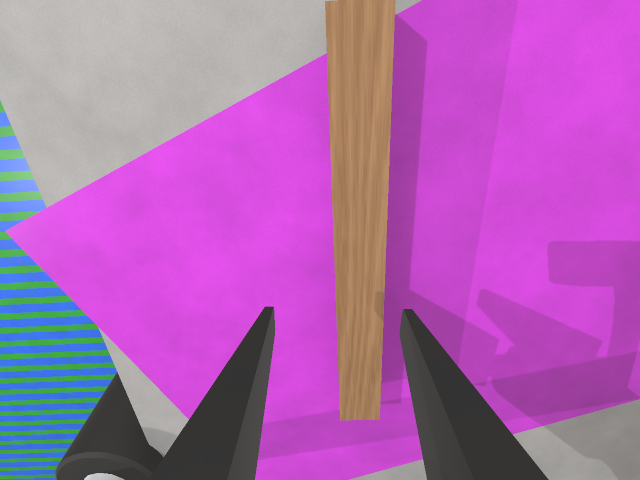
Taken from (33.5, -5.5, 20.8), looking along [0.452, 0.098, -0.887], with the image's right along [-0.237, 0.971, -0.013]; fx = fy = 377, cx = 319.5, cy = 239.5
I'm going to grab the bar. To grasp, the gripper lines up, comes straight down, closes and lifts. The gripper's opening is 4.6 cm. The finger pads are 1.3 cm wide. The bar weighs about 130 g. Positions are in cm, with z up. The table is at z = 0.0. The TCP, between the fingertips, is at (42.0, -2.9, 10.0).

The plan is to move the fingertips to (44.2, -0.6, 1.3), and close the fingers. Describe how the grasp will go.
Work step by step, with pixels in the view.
Open fingertips: (321, 259) and (398, 261)
Their height above the table: 1.3 cm
Way in: clear.
The fingers overlap it by 1.7 cm from their tips.
Width at the pads: 2.8 cm
Once gripped, the pads press on it head-on.
Weight: about 130 g
Center of mass: (357, 254), 0.5 cm horizontally from the middle of where it's gripped
The pads can hold that.
Answer: It's held firmly, and lifts cleanly.

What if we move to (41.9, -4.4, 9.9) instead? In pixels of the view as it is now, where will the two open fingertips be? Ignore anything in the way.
(232, 306) and (359, 309)
